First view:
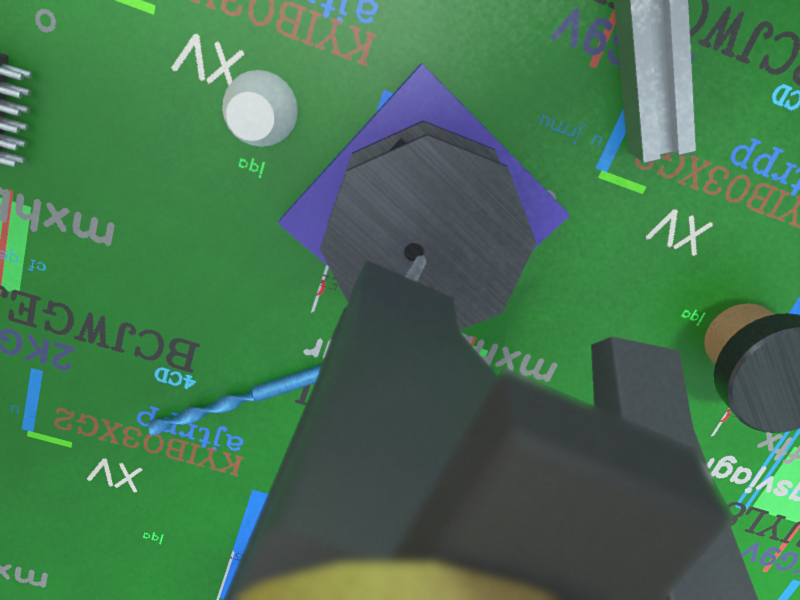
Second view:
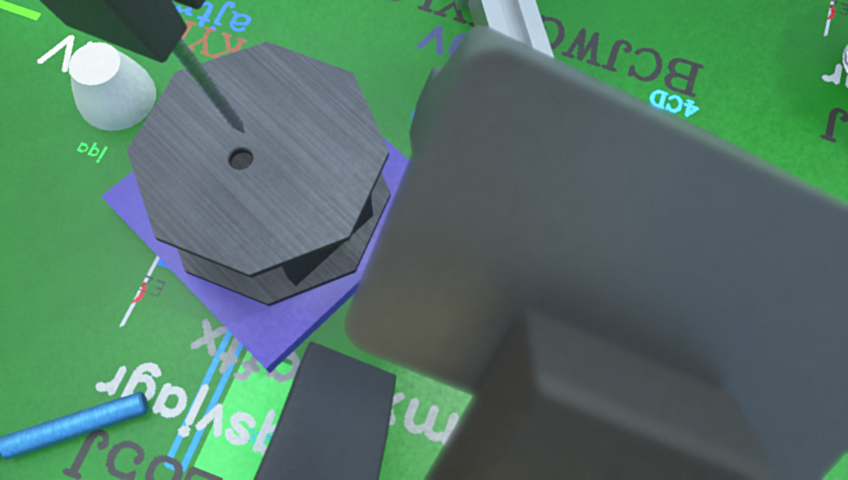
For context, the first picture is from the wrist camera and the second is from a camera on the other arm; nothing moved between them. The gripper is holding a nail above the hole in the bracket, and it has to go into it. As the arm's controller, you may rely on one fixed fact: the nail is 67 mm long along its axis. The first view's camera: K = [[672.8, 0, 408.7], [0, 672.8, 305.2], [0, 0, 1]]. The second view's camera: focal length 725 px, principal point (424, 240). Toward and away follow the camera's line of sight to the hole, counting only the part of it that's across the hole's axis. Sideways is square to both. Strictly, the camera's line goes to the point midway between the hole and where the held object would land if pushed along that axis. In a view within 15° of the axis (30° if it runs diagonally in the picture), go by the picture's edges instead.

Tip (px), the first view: (423, 256)
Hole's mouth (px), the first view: (413, 252)
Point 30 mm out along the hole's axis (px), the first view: (417, 294)
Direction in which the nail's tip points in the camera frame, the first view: [0.18, -0.36, 0.92]
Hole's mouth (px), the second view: (240, 158)
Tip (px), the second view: (243, 132)
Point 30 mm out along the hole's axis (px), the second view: (207, 85)
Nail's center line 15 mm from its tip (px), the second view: (214, 93)
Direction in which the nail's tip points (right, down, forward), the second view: [0.17, 0.39, 0.91]
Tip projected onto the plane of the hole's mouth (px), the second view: (251, 150)
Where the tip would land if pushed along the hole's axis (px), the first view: (422, 246)

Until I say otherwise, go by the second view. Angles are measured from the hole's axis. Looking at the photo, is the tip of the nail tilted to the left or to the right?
To the right.

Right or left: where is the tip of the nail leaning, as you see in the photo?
right

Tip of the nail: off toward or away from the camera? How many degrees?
Toward, 7°

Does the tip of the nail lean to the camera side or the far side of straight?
It leans to the camera side, by 7°.

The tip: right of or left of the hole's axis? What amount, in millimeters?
3 mm right

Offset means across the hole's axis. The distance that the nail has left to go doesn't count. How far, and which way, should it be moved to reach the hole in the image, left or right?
3 mm left

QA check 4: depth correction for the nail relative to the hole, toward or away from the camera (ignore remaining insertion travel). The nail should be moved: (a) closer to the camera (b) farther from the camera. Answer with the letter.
a
